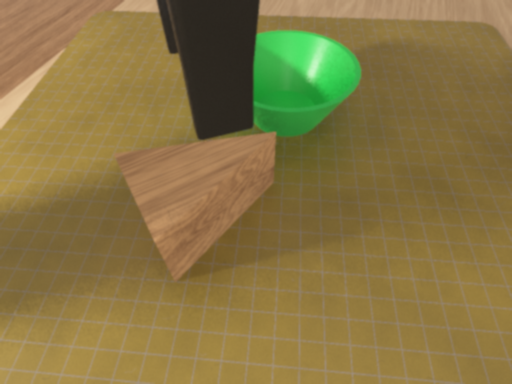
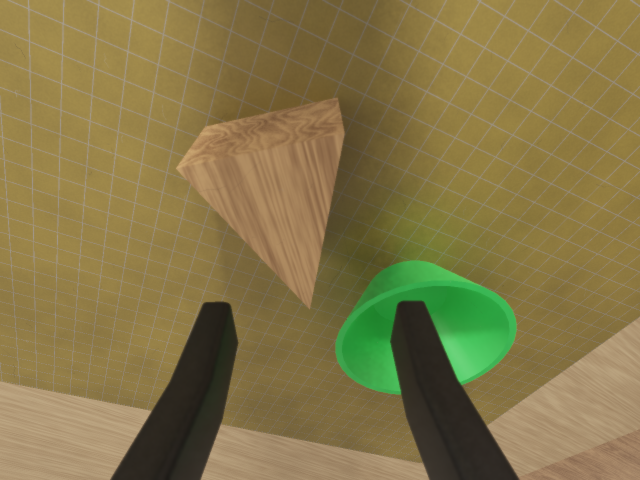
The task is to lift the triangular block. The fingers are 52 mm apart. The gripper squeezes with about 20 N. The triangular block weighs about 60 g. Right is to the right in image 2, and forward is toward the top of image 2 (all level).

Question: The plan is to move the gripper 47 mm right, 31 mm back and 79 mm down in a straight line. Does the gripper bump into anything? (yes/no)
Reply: yes
